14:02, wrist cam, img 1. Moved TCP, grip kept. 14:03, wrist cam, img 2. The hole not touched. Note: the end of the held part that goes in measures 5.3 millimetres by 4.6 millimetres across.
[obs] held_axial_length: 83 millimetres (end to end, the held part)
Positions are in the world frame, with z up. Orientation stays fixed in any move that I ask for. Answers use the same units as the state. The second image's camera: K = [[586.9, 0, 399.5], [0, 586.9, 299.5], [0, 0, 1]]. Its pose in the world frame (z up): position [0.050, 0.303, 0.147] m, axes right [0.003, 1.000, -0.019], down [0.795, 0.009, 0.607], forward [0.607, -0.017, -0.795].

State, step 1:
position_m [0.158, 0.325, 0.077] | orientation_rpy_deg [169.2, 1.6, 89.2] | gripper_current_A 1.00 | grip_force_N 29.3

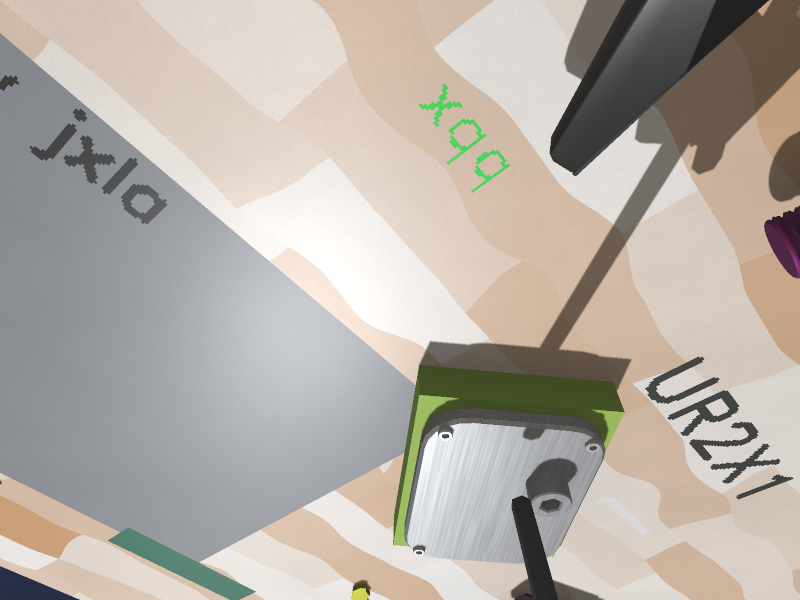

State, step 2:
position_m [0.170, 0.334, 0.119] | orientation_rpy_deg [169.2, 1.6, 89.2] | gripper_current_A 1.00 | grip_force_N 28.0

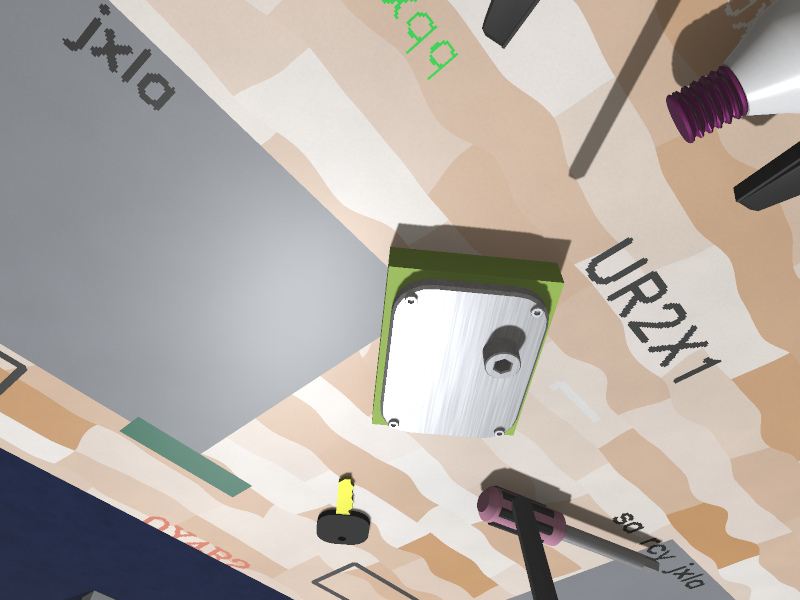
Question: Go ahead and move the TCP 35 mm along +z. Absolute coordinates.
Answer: [0.170, 0.334, 0.154]
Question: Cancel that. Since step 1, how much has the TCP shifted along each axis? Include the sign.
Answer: [0.012, 0.009, 0.042]
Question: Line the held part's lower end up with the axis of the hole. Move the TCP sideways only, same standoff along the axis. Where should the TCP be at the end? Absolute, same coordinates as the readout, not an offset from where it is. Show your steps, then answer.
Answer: Now at [0.170, 0.334, 0.119]
Move by [-0.001, 0.001, 0.000]
x: 0.170 - 0.001 = 0.169
y: 0.334 + 0.001 = 0.335
z: 0.119 + 0.000 = 0.119
Answer: [0.169, 0.335, 0.119]
